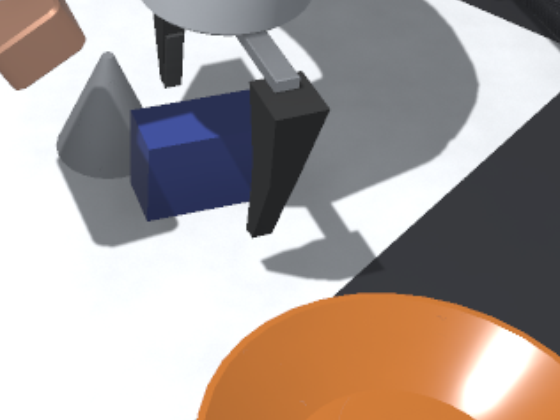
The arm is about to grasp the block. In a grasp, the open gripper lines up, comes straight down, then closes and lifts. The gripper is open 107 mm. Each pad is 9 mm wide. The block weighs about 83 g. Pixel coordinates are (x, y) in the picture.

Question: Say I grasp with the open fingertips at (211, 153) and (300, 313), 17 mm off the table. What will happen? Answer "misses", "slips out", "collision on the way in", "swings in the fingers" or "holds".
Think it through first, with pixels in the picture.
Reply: Way in: a finger hits the block at (205, 108).
Answer: collision on the way in
